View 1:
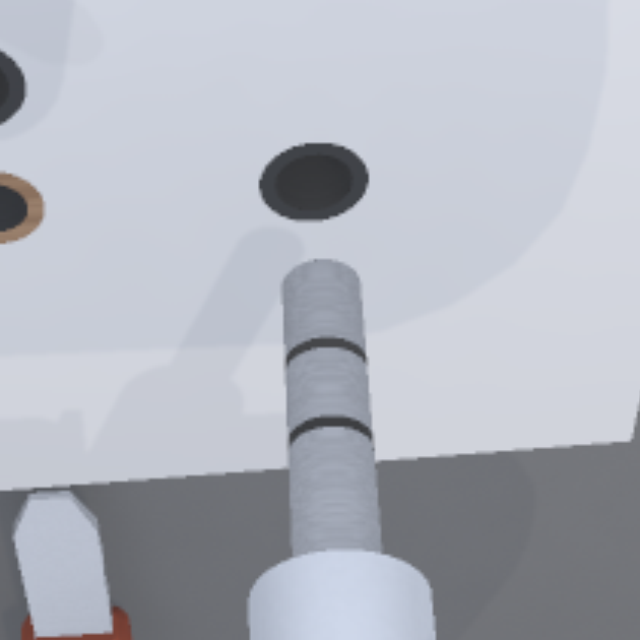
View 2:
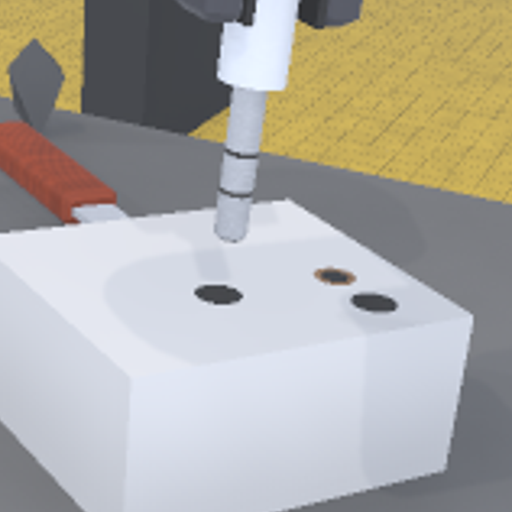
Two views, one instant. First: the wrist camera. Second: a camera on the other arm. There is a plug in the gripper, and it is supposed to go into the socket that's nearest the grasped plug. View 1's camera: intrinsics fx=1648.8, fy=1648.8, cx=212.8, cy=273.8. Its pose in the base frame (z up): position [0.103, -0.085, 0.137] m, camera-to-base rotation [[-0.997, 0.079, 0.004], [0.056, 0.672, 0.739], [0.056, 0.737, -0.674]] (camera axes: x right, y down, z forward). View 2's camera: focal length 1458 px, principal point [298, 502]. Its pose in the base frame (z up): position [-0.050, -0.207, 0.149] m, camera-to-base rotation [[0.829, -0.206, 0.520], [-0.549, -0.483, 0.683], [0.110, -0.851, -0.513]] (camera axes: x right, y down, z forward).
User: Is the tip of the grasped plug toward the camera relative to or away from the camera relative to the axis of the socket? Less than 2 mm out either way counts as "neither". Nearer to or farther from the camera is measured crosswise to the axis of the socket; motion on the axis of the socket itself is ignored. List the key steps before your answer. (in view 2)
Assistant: View 2: leading end at [229, 238], socket at [218, 294]
View 1: leading end at [320, 277], socket at [313, 182]
Let g be the gap along the axis, d the offset away from view 2's camera, and s the offset to the right in view 2
s ≈ 1.1 mm
In view 2 it looks 10.8 mm out along the axis: 0.92 g + 0.39 d = 10.8
In view 1 it looks -0.5 mm across the axis (right is positive): -0.61 d - 0.79 s = -0.5
Solving: g = 12.0 mm, d = -0.6 mm
Final answer: neither
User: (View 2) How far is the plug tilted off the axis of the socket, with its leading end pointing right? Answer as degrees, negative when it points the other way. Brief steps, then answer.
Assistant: Leading end at [229, 238]
30 mm back along its center line: [251, 81]
If it were straight, that would be at [243, 81]
The difference has a component of 7.8 px right
At about 5.54 px/mm, that's 7.8 / 5.54 = 1.4 mm
Its back end leans asin(1.4 / 30) = 3° that way, so its leading end points left
Final answer: -3
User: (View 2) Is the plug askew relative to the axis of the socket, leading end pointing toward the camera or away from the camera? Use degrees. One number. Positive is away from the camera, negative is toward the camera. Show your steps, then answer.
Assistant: If it were straight, the plug would be seen about 69° from end-on
It's seen about 71° from end-on
Its back end leans 71 - 69 = 2° away from the camera, so its leading end points toward the camera
Final answer: -2
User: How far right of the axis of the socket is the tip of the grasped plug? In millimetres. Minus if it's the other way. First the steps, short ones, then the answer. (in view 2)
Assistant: Leading end at [229, 238], socket at [218, 294]
Gap along the axis ≈ 12.0 mm
Pushed straight in, it lands at [224, 296]
Its miss has a component of 5.6 px right
Scale that way ≈ 5.12 px/mm
Offset = 5.6 / 5.12 = 1.1 mm
Final answer: +1.1
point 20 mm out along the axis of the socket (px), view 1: [338, 361]
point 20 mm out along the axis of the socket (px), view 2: [227, 196]
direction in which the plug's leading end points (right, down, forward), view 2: [-0.16, 0.86, 0.48]
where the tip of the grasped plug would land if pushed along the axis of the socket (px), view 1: [306, 174]
